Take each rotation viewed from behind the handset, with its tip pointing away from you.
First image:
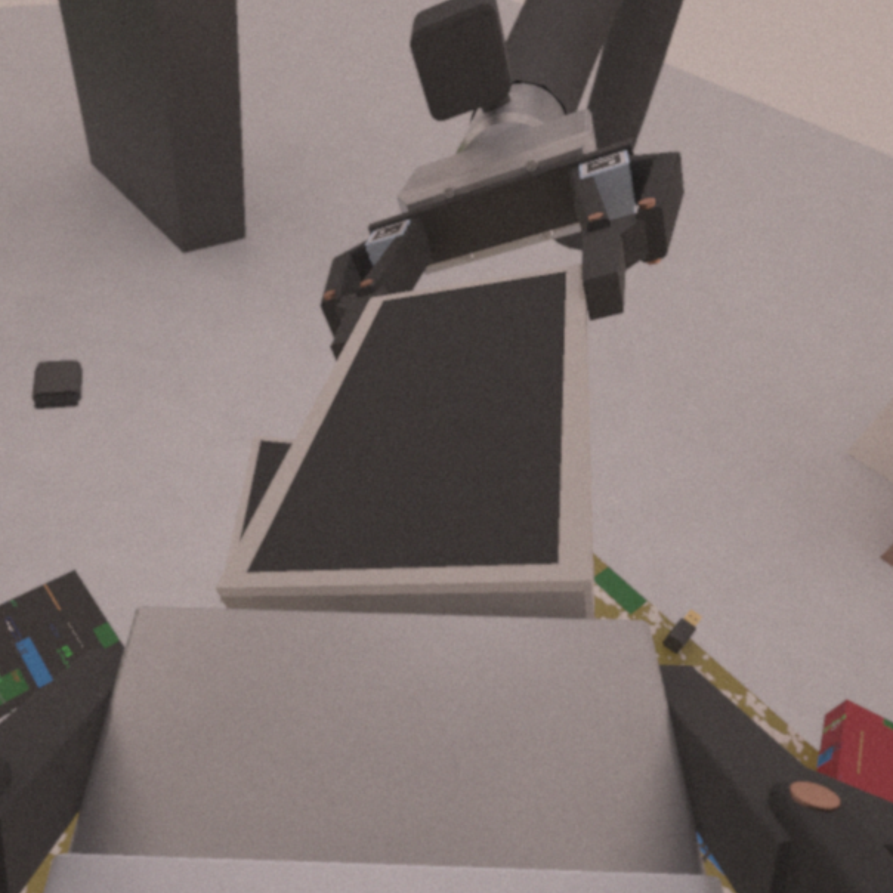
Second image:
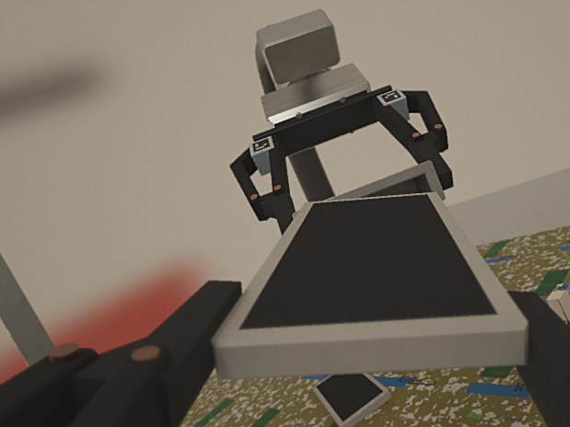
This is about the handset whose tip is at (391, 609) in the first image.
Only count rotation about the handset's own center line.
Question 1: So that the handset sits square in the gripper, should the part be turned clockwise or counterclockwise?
clockwise

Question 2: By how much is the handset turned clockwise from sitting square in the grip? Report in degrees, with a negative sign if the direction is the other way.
-6
